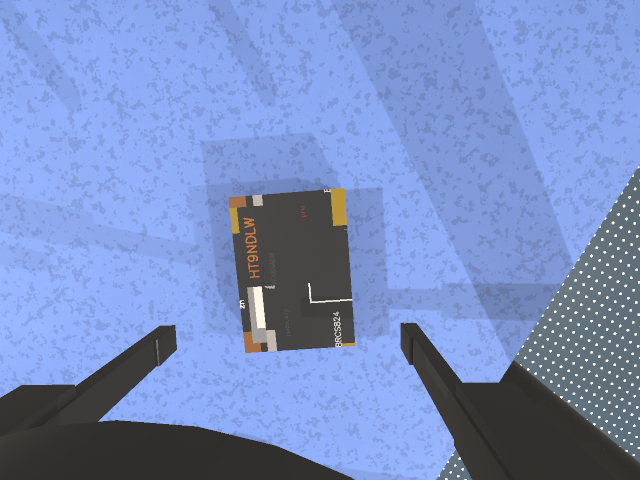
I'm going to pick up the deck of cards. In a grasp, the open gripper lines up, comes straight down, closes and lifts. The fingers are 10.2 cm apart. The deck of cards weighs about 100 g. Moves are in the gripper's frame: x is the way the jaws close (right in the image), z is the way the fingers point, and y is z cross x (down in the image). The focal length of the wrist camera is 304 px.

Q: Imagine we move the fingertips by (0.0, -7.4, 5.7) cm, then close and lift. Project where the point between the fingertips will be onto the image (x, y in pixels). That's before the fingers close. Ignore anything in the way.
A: (295, 181)

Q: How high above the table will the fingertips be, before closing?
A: 0.9 cm

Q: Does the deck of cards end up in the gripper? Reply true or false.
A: false

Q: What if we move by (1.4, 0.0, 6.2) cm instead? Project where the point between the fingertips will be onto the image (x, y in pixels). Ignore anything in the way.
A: (321, 295)

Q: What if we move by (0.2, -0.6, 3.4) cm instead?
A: (299, 301)

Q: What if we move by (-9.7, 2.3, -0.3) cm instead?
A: (78, 389)

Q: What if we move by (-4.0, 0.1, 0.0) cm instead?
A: (199, 339)

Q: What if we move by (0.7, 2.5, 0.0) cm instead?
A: (304, 388)

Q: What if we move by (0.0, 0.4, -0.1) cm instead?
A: (287, 345)
